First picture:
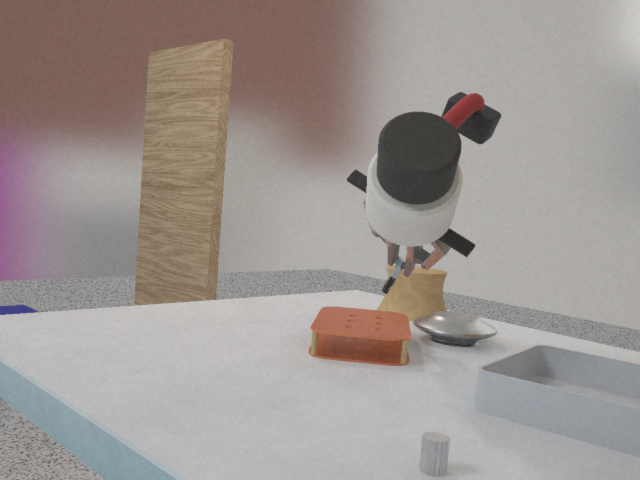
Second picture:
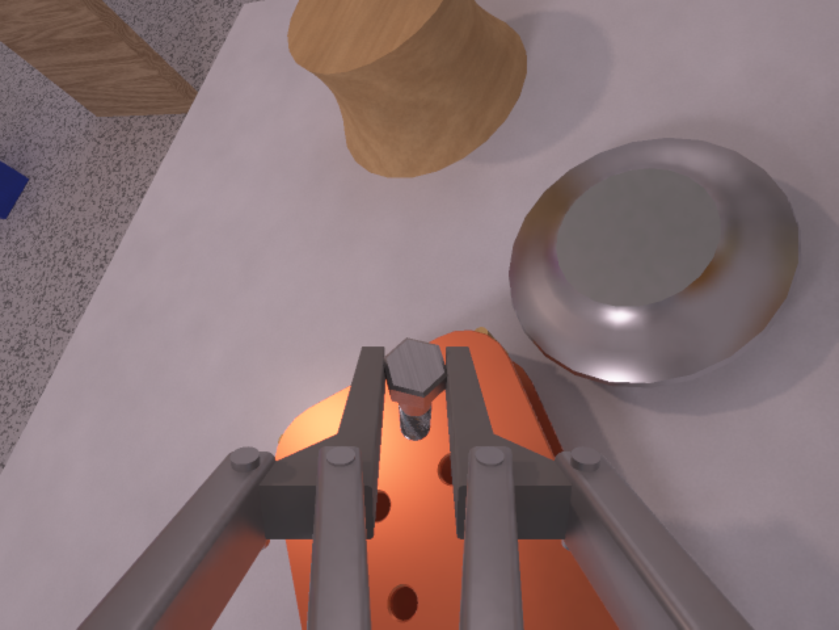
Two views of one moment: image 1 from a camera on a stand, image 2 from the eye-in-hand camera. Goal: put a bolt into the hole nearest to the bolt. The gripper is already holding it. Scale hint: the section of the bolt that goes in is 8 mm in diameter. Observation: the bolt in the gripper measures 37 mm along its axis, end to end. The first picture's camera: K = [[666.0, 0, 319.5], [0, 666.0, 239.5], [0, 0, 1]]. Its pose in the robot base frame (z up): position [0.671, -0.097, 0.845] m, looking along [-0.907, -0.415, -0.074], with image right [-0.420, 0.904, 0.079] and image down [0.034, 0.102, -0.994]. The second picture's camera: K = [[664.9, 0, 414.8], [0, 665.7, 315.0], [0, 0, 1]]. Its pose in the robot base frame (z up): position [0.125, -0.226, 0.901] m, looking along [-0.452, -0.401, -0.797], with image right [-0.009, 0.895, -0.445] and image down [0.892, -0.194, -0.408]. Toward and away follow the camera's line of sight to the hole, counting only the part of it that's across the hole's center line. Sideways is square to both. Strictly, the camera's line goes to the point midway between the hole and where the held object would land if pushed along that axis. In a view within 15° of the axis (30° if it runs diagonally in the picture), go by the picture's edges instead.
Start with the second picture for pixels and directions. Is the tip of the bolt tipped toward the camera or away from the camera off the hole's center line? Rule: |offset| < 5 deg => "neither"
away
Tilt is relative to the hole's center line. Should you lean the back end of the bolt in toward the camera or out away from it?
away
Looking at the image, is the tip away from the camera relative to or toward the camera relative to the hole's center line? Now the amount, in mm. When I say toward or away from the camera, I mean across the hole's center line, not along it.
away, 3 mm
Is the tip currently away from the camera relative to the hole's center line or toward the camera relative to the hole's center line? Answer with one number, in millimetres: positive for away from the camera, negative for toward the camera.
3
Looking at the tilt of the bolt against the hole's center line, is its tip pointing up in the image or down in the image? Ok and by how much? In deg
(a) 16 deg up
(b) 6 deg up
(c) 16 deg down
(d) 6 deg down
c
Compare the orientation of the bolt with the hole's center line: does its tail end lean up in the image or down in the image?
up
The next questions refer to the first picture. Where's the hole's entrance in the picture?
(379, 317)
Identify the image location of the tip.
(383, 292)
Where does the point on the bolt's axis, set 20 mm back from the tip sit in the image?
(394, 274)
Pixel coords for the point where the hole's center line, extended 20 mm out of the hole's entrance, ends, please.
(381, 297)
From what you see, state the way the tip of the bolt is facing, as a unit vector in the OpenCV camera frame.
[-0.49, 0.85, 0.21]
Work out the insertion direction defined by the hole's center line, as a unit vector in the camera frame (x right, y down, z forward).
[-0.08, 0.99, 0.07]
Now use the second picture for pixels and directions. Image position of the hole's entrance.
(452, 468)
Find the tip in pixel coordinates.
(415, 426)
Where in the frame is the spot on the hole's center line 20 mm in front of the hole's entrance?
(421, 451)
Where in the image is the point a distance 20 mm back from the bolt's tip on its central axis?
(415, 396)
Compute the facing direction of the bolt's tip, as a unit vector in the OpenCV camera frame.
[0.00, 0.49, 0.87]
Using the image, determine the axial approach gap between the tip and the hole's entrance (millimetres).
24 mm
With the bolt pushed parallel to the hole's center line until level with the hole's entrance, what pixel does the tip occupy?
(452, 450)
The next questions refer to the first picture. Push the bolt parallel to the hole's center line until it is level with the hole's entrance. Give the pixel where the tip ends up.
(381, 317)
